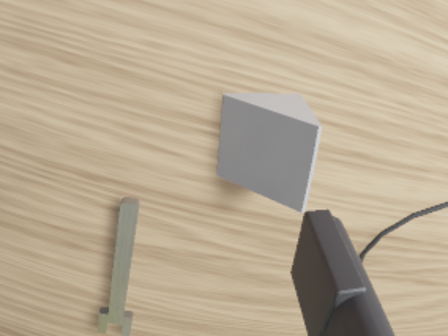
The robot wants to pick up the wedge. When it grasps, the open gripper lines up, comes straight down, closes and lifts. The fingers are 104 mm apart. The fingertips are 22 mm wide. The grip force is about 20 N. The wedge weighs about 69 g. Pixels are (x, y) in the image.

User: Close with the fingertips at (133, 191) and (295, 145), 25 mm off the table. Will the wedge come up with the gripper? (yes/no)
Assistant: no
